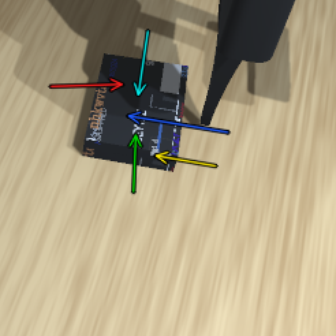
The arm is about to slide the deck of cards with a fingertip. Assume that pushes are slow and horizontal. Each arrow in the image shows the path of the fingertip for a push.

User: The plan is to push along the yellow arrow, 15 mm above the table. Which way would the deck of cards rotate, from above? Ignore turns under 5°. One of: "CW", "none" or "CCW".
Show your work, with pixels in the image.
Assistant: The push goes from (215, 166) to (156, 155).
In the image, it goes mostly left.
The center of mass is at (136, 109). Projected to the push's height, it's at (137, 105).
The push's line passes below the center of mass.
Pushing left, below the center of mass, turns it clockwise.
Answer: CW
